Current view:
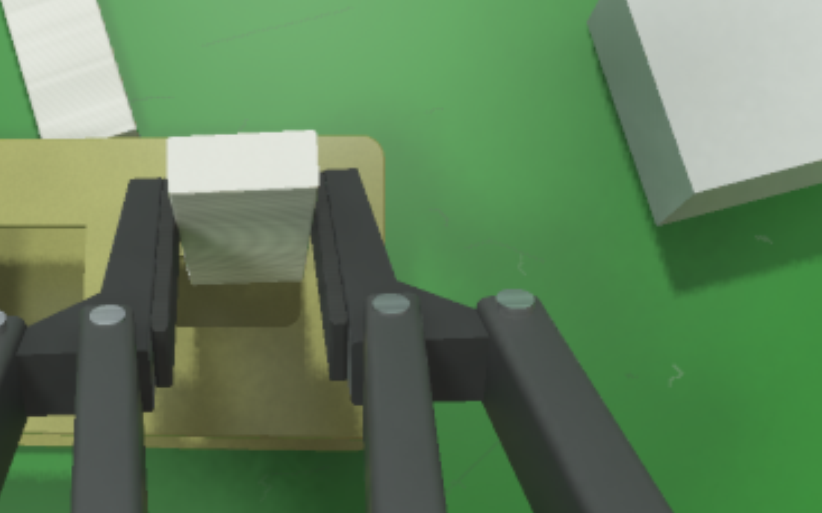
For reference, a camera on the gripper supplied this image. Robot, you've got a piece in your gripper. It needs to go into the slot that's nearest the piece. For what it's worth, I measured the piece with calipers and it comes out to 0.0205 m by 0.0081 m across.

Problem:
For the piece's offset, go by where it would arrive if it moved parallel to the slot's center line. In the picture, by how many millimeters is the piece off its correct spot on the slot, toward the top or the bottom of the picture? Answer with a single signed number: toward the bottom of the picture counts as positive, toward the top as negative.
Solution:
-4 mm

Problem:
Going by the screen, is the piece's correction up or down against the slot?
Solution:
The correction is down on the screen.

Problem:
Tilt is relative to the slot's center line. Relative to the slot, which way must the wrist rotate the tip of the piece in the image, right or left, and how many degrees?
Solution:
Right, 2 degrees

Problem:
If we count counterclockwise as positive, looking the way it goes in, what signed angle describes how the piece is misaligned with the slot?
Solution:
3°

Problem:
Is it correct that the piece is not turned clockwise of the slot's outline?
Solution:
Yes

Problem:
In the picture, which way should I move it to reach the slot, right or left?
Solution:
left
